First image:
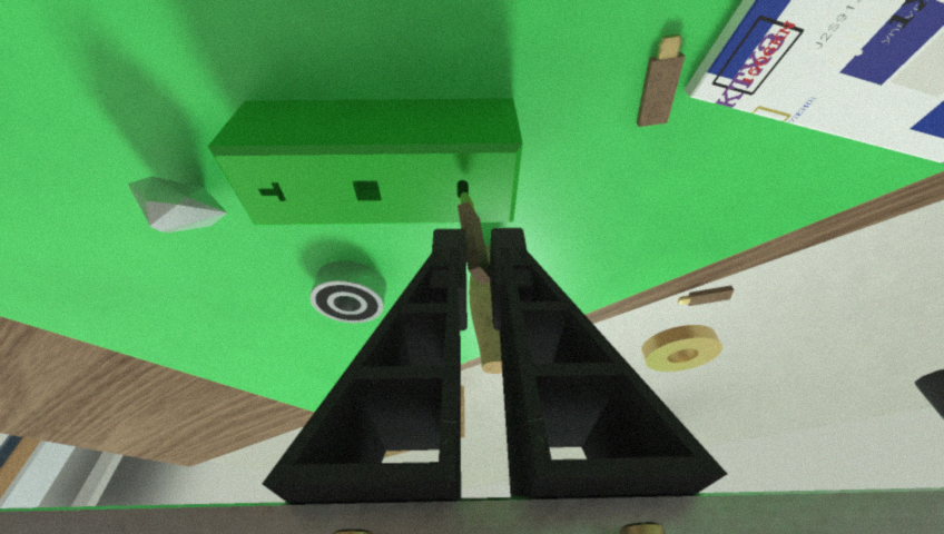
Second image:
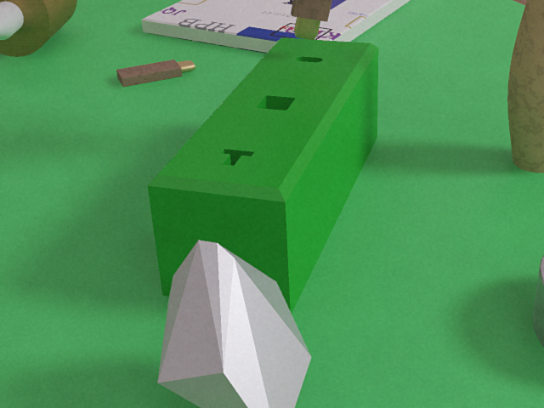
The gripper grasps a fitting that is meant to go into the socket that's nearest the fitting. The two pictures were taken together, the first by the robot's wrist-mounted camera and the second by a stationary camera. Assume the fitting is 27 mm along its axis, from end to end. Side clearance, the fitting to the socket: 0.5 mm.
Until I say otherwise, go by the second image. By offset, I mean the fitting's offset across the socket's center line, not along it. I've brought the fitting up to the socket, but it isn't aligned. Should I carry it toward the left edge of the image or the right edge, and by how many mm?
The right edge, 1.0 mm
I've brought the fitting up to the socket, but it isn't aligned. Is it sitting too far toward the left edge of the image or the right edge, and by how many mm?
The left edge, 1.0 mm
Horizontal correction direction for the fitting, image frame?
right
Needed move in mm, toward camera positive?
1.4 mm
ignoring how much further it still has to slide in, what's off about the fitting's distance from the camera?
it's too far
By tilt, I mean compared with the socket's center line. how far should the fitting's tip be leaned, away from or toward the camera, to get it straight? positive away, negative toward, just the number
+3.9°
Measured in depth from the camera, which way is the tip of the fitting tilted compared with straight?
Toward the camera
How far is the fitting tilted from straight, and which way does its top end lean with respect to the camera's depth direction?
3.9 degrees, top end away from the camera
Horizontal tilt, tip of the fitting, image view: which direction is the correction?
Right
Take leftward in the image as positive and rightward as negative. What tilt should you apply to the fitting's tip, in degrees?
-13.2°
